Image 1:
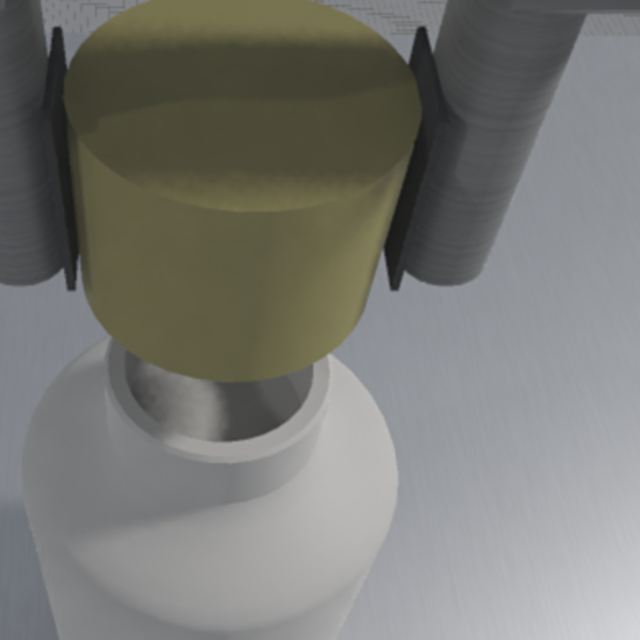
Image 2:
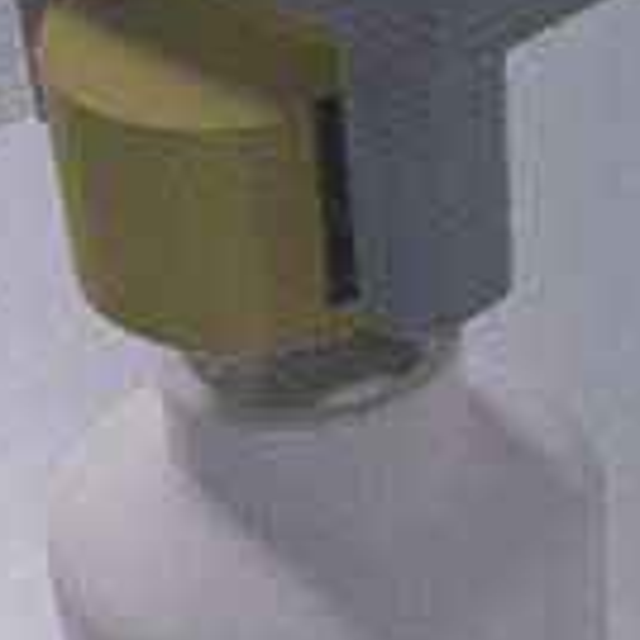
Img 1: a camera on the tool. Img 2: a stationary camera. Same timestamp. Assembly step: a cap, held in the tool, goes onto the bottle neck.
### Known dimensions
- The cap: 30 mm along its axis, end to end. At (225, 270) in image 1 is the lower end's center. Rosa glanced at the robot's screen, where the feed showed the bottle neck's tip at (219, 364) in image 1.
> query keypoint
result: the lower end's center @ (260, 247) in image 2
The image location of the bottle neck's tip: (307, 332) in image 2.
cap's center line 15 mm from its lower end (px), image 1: (233, 188)
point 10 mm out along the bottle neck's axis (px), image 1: (223, 321)
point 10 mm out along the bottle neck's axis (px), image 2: (300, 265)
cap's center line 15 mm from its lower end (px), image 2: (247, 139)
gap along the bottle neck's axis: 15.4 mm
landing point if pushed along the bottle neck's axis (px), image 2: (273, 351)
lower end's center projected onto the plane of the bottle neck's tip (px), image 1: (219, 338)
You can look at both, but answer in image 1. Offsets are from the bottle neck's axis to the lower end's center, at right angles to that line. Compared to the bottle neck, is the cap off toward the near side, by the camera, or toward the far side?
Toward the far side, 5.5 mm.
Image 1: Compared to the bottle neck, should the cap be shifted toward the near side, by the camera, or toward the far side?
Toward the near side, 5.5 mm.
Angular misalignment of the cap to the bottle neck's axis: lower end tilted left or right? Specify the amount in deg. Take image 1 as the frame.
0 deg
